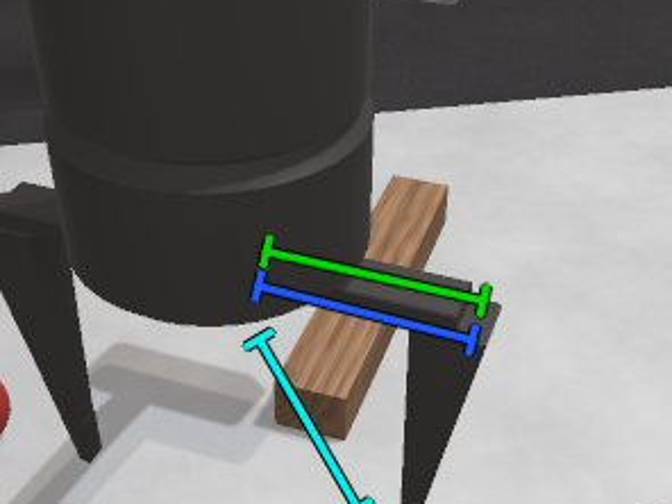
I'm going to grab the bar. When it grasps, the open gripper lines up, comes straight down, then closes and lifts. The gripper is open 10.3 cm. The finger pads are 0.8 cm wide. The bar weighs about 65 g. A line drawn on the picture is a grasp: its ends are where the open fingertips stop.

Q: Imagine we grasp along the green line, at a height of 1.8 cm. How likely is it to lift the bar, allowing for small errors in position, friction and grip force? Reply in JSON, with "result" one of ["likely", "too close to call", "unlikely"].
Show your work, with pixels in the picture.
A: Open fingertips: (266, 251) and (483, 300)
Way in: clear.
The fingers overlap it by 0.4 cm from their tips.
Width at the pads: 2.8 cm
Once gripped, the pads press on it head-on.
Weight: about 65 g
Center of mass: (372, 290), 0.2 cm horizontally from the middle of where it's gripped
The pads can hold that.
Answer: {"result": "likely"}
